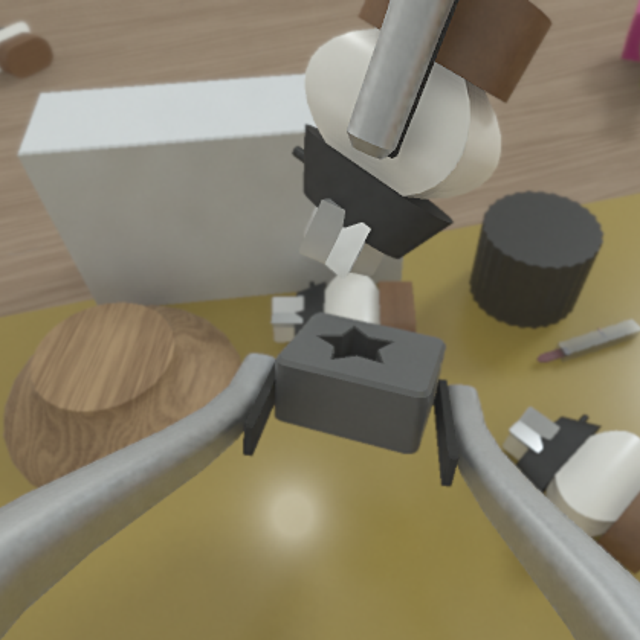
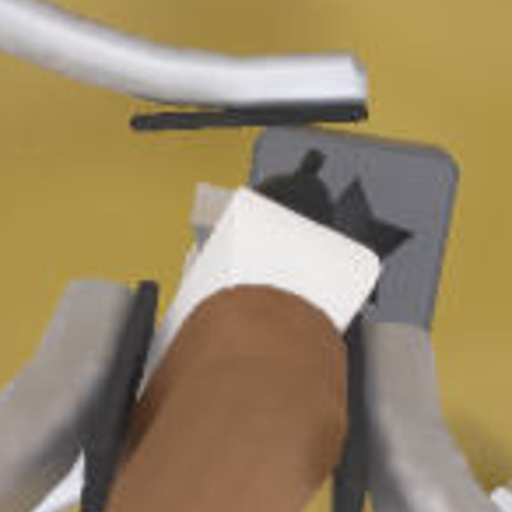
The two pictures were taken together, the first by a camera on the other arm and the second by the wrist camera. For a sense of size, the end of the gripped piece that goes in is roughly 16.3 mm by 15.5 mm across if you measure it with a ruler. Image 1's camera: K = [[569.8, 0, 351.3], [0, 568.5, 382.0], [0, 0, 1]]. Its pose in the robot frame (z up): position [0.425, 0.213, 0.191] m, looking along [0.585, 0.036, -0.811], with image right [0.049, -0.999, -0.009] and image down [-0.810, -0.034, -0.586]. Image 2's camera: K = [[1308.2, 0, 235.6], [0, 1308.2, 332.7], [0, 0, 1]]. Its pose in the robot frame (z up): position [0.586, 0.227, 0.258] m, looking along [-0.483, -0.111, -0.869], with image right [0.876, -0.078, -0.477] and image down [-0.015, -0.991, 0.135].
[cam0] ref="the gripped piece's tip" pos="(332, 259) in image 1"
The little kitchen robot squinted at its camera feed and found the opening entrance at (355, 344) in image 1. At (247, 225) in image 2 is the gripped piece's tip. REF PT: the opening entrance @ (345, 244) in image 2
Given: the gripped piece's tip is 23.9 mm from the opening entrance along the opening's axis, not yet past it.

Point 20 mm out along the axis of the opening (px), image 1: (366, 263)
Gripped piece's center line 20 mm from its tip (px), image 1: (380, 163)
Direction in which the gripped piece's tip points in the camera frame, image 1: [-0.44, 0.76, 0.48]
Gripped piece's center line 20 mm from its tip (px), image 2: (239, 309)
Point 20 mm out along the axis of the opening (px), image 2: (343, 267)
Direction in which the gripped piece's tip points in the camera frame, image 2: [0.05, -0.54, 0.84]
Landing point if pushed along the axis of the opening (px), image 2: (261, 203)
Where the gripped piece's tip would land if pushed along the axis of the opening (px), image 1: (322, 365)

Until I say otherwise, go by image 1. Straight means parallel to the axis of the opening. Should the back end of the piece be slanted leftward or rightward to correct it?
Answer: It should be slanted leftward.

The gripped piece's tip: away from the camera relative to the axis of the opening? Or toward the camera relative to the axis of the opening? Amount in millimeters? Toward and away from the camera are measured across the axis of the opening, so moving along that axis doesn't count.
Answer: Toward, 11.3 mm

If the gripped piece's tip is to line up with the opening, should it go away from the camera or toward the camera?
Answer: Away

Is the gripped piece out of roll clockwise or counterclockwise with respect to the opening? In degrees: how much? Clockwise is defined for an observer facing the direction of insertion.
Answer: Clockwise, 20°

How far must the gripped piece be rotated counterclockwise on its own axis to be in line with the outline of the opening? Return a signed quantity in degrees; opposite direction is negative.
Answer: 20

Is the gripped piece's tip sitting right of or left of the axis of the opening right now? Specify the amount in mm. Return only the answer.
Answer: Left, 6.9 mm

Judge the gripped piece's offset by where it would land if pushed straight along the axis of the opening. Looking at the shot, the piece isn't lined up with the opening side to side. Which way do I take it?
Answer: Right

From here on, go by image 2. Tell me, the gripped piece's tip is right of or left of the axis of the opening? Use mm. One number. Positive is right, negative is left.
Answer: -11.9

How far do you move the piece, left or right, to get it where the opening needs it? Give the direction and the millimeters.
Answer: 11.9 mm right
